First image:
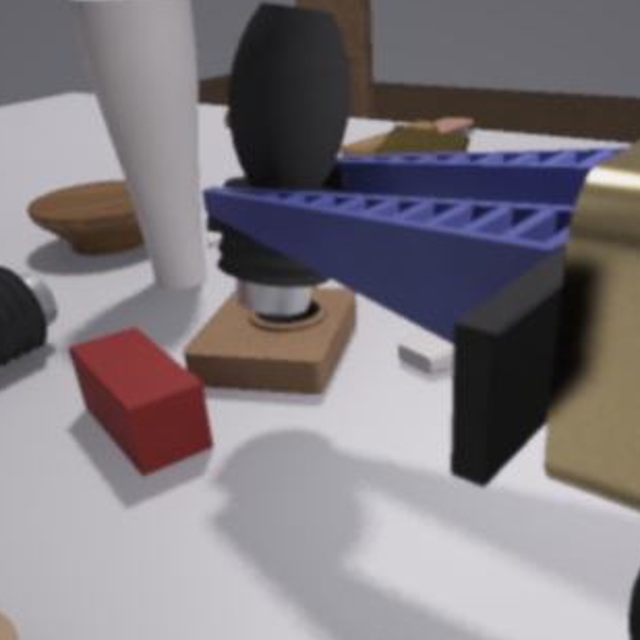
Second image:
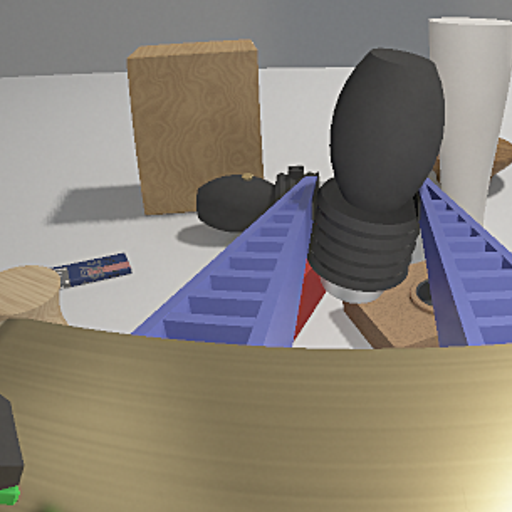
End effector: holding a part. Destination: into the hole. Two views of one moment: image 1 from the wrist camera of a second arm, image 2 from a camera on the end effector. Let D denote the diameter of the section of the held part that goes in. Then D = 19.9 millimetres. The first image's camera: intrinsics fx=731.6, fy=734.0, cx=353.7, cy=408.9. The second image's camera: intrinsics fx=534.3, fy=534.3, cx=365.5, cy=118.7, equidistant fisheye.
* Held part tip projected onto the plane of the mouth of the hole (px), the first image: (280, 372)
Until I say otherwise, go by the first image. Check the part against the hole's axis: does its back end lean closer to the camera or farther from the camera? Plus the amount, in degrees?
4.5 deg farther
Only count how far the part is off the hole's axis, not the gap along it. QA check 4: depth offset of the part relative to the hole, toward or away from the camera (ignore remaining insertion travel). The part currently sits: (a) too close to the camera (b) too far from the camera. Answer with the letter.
a
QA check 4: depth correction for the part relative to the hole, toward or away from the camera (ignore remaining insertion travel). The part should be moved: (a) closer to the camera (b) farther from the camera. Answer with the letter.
b
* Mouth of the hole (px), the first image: (287, 309)
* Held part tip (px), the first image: (271, 302)
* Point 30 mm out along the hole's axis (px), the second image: (450, 218)
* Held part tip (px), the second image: (352, 283)
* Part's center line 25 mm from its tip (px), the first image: (280, 208)
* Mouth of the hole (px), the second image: (445, 291)
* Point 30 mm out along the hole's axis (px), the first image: (278, 221)
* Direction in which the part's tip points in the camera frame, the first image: [-0.13, 0.89, 0.44]
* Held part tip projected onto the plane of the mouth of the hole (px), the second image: (353, 338)
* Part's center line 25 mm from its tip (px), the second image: (368, 213)
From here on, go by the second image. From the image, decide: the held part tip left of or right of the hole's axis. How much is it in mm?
31 mm left
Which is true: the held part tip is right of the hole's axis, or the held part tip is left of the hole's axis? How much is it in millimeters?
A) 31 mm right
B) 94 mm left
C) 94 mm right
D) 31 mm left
D
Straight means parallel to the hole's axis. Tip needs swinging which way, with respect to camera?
Toward the camera.
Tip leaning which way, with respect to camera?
Away from the camera.
